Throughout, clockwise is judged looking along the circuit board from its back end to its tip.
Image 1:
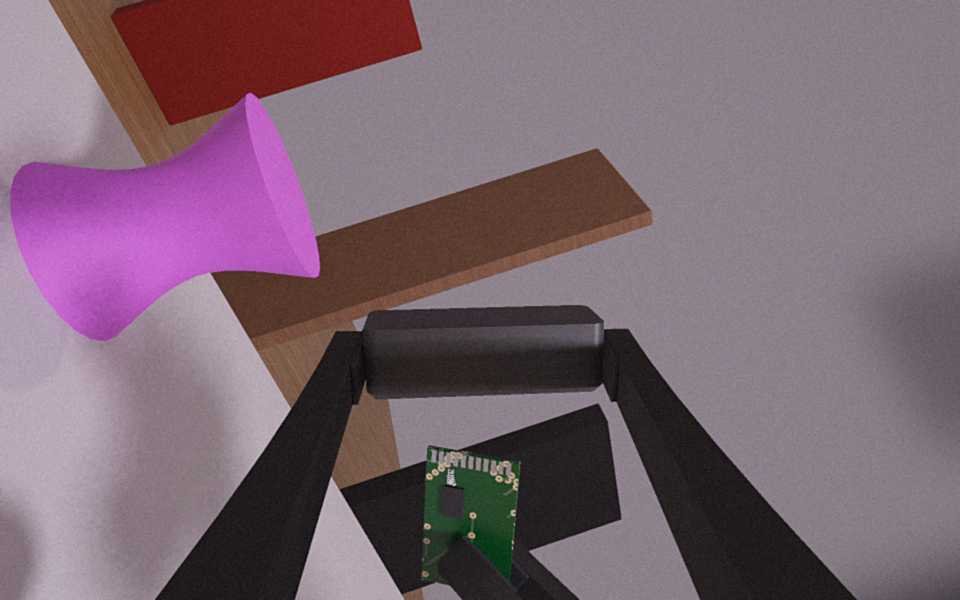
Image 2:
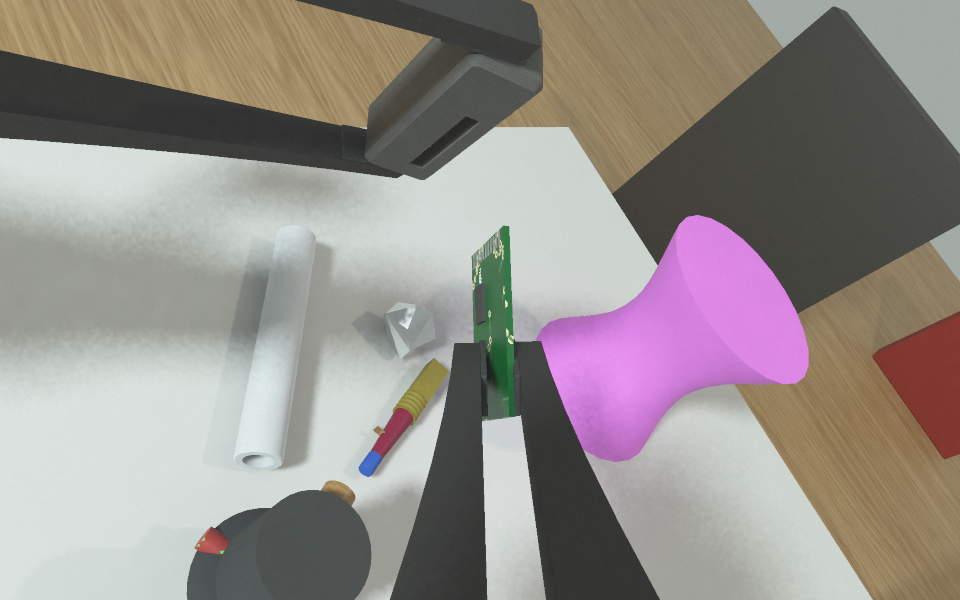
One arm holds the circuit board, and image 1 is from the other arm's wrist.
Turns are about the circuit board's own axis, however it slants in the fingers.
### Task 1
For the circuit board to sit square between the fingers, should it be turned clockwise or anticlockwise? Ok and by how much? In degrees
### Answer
anticlockwise, 17°
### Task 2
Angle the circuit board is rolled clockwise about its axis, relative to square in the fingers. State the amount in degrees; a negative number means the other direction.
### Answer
17
